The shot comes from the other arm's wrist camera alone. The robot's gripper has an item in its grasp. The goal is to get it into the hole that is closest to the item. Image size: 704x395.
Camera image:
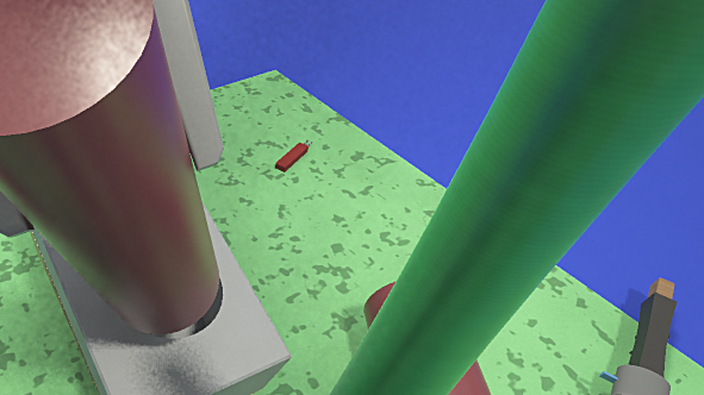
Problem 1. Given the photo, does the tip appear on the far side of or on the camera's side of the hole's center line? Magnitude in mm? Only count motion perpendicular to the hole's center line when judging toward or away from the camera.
Camera's side, 5.2 mm
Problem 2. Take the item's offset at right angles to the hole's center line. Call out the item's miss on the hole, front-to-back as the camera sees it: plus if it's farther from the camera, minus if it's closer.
-5.2 mm
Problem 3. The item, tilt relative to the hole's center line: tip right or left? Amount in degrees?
Right, 15 deg
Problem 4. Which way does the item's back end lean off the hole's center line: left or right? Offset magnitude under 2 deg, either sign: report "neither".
Left
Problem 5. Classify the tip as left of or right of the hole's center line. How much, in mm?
Left, 2.8 mm
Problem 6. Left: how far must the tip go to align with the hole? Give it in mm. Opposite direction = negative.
-2.8
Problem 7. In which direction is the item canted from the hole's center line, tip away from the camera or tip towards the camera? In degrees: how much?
Away, 8 deg
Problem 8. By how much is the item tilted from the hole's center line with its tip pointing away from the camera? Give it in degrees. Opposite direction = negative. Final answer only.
8
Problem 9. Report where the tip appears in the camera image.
(162, 279)
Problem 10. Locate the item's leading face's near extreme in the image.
(155, 334)
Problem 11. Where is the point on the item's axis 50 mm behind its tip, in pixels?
(104, 173)
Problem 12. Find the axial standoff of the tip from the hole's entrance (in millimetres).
15.1 mm
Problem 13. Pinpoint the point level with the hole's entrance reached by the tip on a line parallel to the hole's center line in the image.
(159, 303)
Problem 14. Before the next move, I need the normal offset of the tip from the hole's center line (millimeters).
5.9 mm
